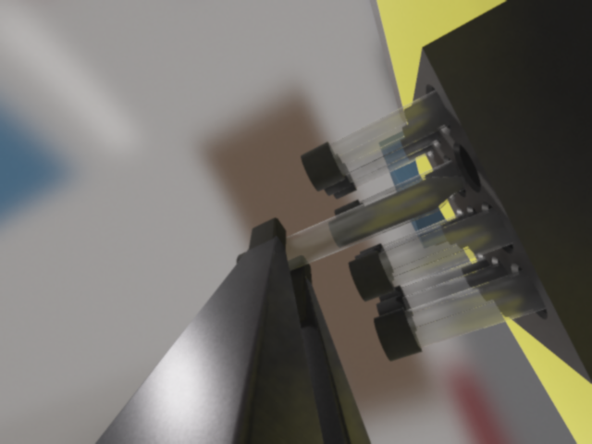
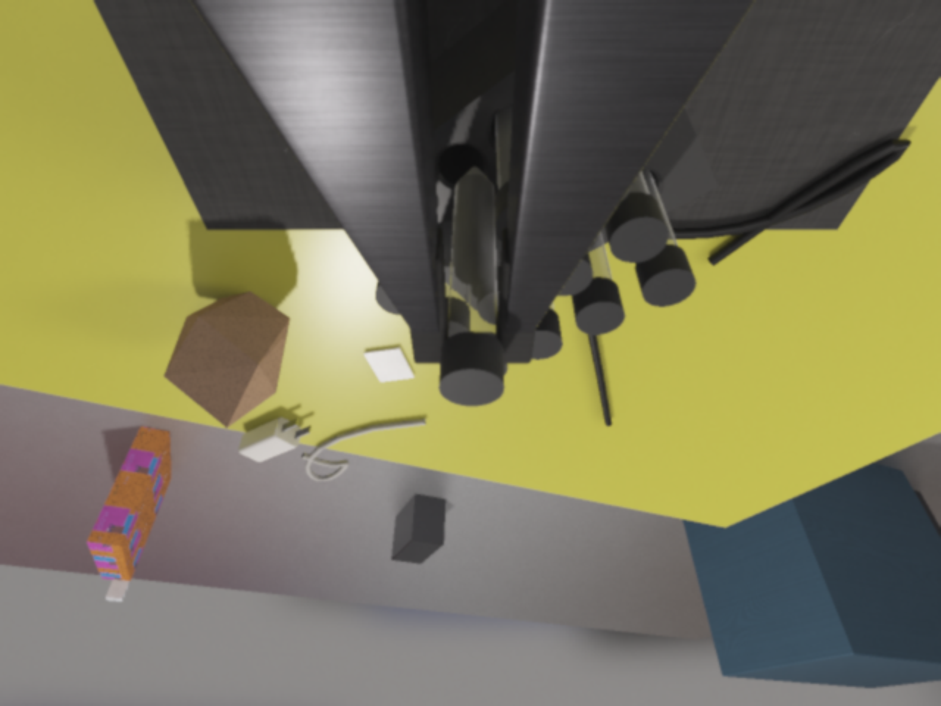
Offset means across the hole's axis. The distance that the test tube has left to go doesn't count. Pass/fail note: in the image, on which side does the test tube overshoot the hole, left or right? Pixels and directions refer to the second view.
Right
